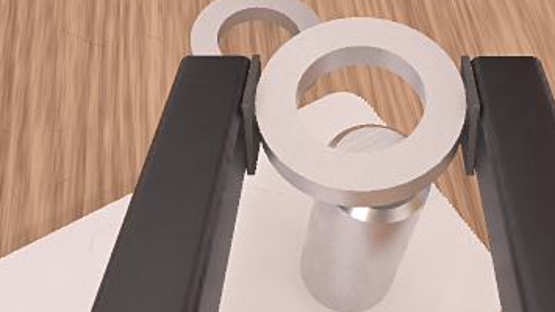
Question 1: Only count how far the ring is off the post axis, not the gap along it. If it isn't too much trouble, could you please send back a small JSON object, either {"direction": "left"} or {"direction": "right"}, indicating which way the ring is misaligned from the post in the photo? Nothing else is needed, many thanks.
{"direction": "left"}

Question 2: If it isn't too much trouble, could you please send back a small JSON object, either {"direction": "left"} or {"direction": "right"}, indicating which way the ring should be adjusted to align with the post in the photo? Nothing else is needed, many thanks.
{"direction": "right"}

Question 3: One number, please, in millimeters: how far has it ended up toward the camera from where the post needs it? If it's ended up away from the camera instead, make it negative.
-7 mm

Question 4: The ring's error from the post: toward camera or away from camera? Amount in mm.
Away from camera, 7 mm.

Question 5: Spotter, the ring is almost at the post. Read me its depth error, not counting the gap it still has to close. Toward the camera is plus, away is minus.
-7 mm

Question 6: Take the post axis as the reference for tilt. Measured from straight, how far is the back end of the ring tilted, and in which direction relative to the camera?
2°, toward the camera

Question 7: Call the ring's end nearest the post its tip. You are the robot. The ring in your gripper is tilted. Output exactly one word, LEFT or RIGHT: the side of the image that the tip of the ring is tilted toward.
RIGHT
